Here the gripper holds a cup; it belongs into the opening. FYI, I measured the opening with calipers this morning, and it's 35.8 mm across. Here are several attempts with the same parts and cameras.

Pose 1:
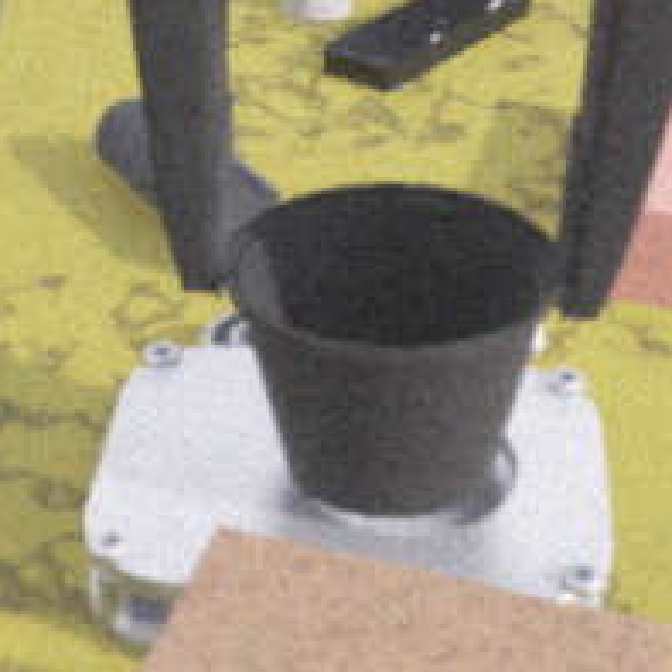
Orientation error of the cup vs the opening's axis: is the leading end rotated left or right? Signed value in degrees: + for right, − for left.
2
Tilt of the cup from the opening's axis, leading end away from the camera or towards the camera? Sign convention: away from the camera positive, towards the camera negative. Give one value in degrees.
-1
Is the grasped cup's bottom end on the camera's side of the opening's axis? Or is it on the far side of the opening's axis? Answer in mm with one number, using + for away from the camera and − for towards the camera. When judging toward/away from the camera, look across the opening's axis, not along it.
-2
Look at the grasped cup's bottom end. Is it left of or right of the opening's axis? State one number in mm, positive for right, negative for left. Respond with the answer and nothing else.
-2

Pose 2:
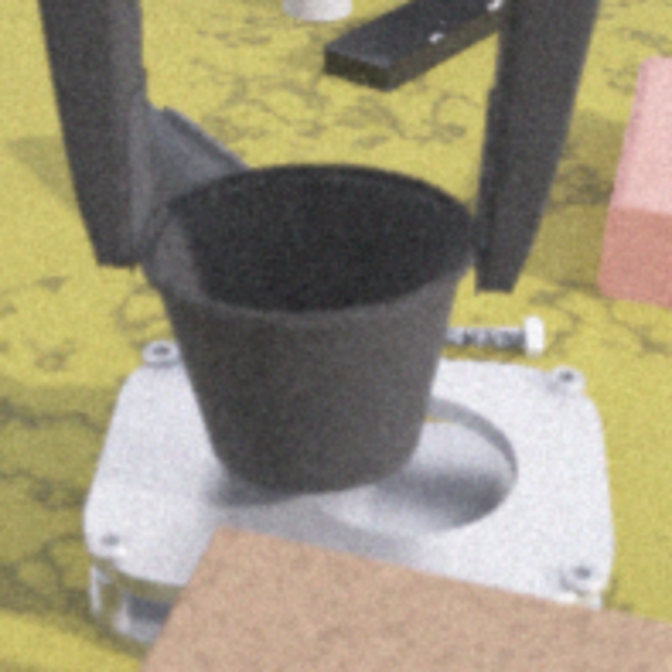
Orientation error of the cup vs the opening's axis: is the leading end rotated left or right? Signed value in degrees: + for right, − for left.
3
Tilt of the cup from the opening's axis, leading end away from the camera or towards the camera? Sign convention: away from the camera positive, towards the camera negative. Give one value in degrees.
-3
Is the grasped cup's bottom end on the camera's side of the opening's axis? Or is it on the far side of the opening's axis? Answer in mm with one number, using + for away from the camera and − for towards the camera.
-1
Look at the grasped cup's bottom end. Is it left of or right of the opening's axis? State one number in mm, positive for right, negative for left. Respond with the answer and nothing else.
-14

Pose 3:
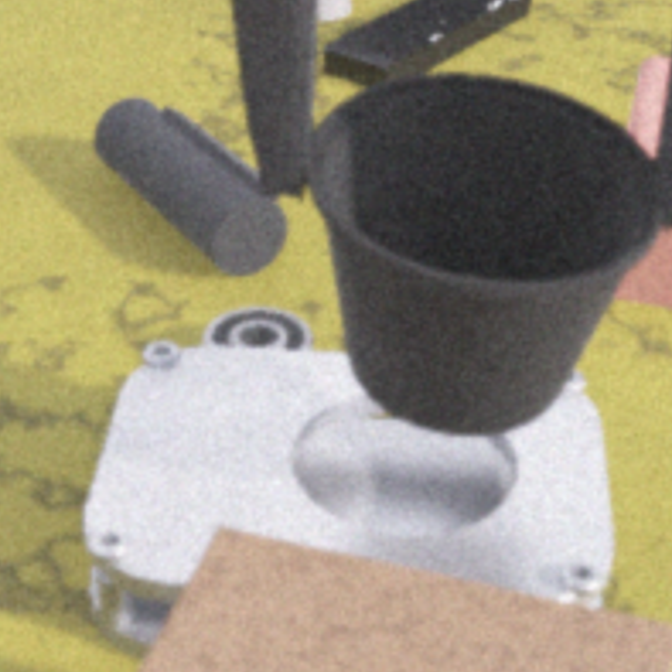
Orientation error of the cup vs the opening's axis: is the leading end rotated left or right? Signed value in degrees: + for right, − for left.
-3
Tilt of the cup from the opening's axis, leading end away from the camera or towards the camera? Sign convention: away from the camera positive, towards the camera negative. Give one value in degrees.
8
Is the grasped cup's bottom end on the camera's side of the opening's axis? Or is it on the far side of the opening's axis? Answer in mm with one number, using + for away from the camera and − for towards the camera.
-1
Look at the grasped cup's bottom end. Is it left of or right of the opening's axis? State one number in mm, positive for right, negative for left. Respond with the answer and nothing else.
7

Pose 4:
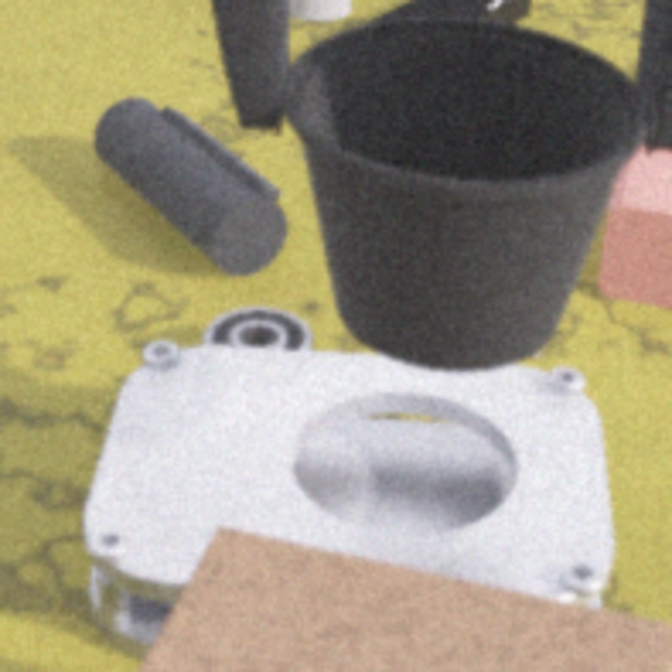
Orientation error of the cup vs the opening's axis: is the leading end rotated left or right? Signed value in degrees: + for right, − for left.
0
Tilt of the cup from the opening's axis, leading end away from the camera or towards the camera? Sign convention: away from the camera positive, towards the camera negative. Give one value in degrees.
2
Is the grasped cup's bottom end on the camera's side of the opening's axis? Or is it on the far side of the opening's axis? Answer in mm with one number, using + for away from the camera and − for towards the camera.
-1
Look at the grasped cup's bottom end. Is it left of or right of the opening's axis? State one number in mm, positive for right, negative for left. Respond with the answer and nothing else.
5

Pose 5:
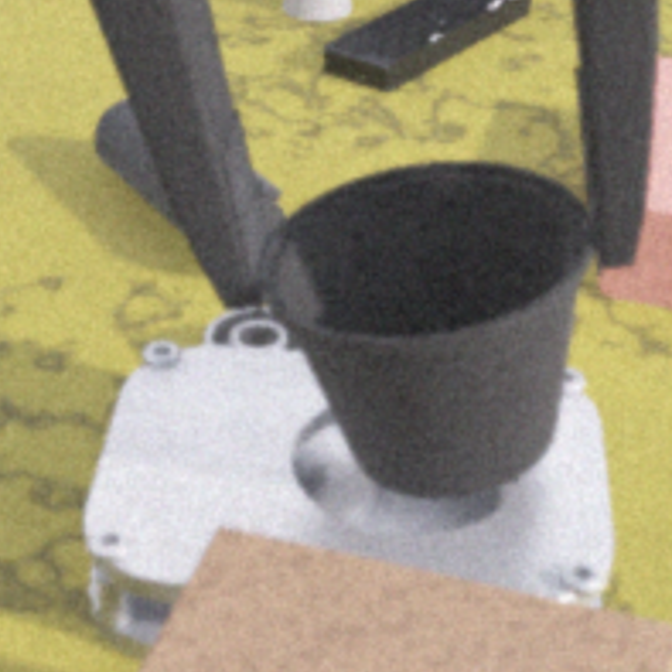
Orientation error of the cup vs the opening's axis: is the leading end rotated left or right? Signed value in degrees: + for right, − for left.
11
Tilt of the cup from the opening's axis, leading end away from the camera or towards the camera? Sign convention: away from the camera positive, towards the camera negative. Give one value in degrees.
2
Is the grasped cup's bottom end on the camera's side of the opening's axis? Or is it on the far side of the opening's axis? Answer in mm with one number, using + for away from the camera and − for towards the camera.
3
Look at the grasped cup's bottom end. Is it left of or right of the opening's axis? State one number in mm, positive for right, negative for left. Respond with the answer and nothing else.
7

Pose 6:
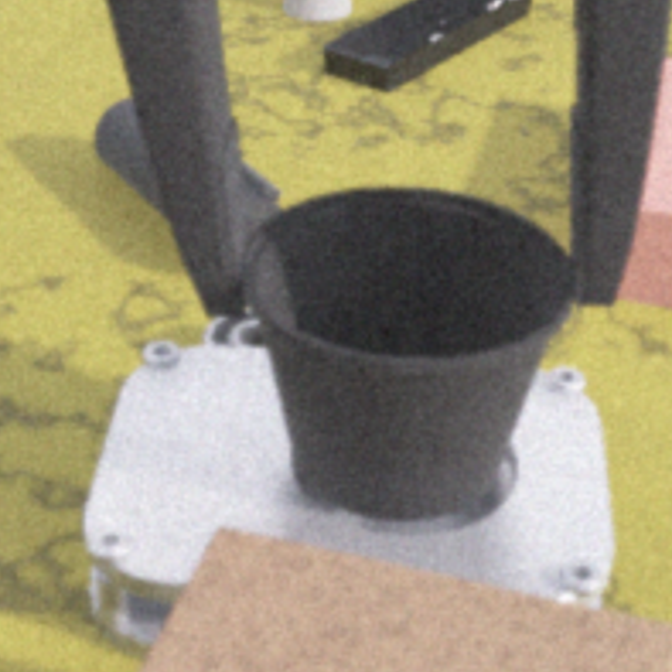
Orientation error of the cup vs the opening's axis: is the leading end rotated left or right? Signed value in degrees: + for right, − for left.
0
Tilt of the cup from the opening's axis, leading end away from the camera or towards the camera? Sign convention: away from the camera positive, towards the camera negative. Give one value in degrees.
0
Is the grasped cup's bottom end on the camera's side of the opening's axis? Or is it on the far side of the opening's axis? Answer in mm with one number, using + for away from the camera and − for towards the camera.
1
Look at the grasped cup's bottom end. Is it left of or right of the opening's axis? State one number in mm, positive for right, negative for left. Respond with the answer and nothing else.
-1

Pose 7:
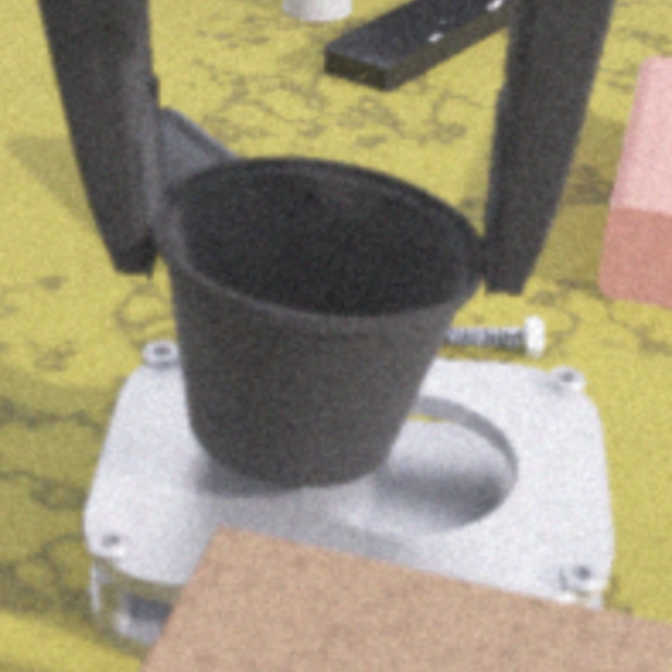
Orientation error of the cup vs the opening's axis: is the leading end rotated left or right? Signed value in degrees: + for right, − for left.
-6
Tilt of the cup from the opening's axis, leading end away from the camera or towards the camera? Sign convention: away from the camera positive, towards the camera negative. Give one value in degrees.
-2
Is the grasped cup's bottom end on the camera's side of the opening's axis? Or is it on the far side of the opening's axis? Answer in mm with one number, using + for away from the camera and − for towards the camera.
2
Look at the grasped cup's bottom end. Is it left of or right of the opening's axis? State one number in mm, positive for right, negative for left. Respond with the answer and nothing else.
-18

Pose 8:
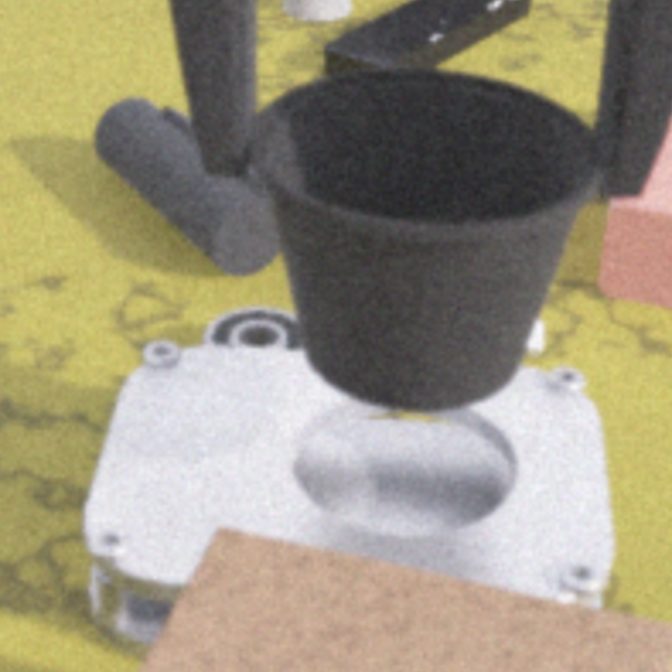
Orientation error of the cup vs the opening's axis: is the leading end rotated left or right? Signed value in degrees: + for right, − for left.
0
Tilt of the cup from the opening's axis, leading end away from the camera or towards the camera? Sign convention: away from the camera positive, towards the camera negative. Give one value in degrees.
0
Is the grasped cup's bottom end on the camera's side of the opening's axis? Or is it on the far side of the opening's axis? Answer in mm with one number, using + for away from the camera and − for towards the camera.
0
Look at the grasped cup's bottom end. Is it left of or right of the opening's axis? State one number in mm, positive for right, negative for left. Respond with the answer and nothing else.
0
